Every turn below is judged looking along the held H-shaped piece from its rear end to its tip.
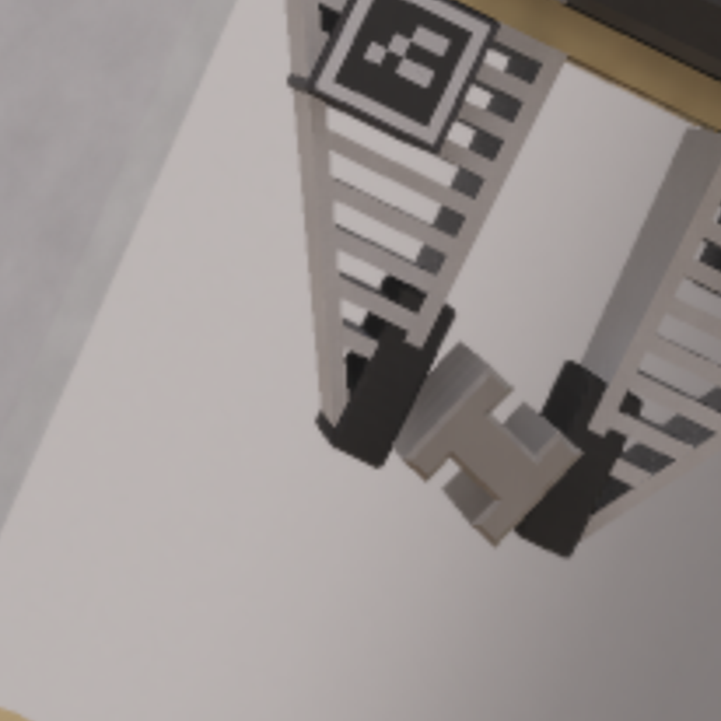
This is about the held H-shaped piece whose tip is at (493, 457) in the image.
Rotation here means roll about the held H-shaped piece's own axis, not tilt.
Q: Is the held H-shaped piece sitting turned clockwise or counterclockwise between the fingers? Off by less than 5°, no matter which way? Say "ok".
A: Counterclockwise
